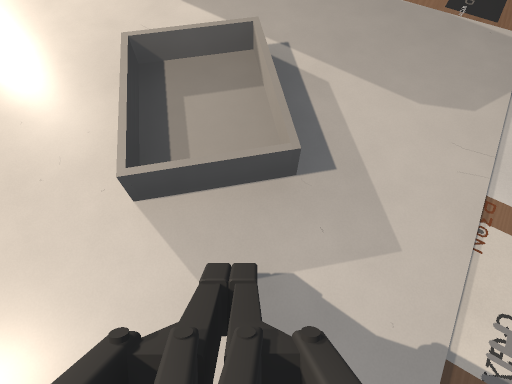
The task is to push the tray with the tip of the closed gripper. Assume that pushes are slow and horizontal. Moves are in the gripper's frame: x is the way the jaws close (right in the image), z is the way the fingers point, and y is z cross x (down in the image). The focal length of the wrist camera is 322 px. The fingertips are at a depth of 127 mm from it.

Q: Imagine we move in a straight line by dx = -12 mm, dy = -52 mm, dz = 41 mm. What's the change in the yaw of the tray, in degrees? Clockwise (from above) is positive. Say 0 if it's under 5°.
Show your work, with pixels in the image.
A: The push goes from [232, 288] to [212, 153].
In the image, it goes mostly up.
The center of mass is at [203, 104]. Projected to the push's height, it's at [202, 98].
The push's line passes through the center of mass.
Pushing up, through the center of mass, slides it with almost no turn.
Answer: 0
